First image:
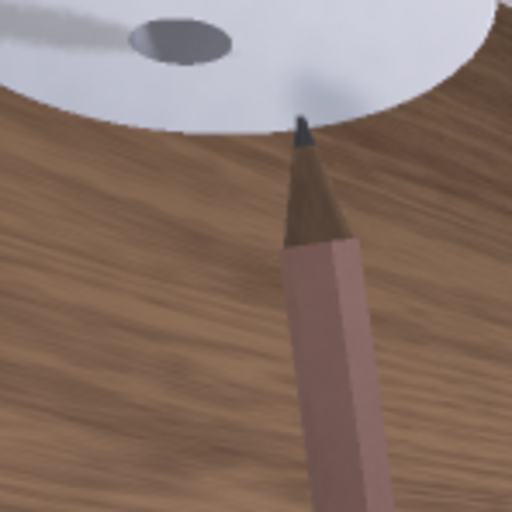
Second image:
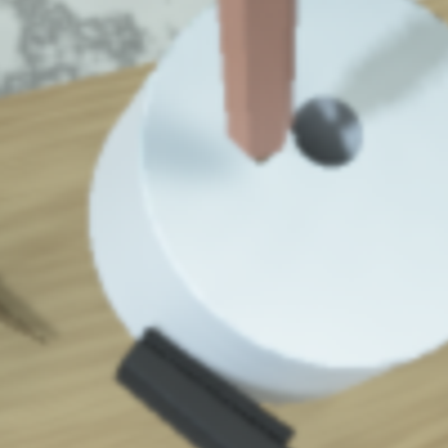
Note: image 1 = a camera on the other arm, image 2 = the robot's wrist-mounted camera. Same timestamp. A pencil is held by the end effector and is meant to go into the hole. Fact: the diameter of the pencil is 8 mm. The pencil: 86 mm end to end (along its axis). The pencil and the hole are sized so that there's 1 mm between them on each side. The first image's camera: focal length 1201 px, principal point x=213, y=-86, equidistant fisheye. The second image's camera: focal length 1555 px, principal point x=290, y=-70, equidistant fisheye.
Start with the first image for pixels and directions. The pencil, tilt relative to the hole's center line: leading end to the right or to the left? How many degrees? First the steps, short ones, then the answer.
Leading end at x=300, y=115
30 mm back along its center line: x=341, y=417
If it were straight, that would be at x=295, y=418
The difference has a component of 52.3 px to the right
At about 10.77 px/mm, that's 52.3 / 10.77 = 4.9 mm
Its rear end leans asin(4.9 / 30) = 9° that way, so its leading end points to the left
=> 9° left
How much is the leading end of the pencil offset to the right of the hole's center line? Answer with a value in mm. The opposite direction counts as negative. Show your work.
Leading end at x=300, y=115, hole at x=180, y=42
Gap along the axis ≈ 5.2 mm
Pushed straight in, it lands at x=300, y=68
Its miss has a component of 121.1 px to the right
Scale that way ≈ 10.15 px/mm
Offset = 121.1 / 10.15 = 11.9 mm
=> 11.9
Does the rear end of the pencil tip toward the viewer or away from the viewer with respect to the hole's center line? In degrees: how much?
15° away
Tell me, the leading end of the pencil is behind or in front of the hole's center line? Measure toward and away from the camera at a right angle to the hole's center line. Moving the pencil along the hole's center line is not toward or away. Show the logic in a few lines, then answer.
The first image: leading end at x=300, y=115, hole at x=180, y=42
The second image: leading end at x=260, y=162, hole at x=327, y=131
Let g be the gap along the axis, d the offset away from the first image's camera, and s the offset to the right in the first image
s ≈ 11.9 mm
In the first image it looks 6.5 mm out along the axis: 0.89 g + 0.45 d - 0.03 s = 6.5
In the second image it looks -2.8 mm across the axis (down is positive): -0.99 d + 0.17 s = -2.8
Solving: g = 5.2 mm, d = 4.9 mm
=> Behind
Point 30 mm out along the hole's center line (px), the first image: x=162, y=347
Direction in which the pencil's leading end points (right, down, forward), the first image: [-0.12, -0.94, 0.31]
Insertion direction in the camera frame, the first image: [0.04, -0.84, 0.54]
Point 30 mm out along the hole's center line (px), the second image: x=414, y=52
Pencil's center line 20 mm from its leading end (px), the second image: x=259, y=107
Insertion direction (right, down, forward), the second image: [-0.31, 0.42, 0.85]
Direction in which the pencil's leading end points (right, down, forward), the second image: [-0.01, 0.45, 0.89]
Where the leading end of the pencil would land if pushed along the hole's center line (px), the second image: x=248, y=174
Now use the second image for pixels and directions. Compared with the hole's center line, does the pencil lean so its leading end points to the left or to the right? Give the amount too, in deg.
17° right
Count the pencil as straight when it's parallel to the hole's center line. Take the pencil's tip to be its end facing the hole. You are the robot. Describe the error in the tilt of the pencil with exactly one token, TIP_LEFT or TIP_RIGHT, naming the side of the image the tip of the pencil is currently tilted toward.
TIP_RIGHT
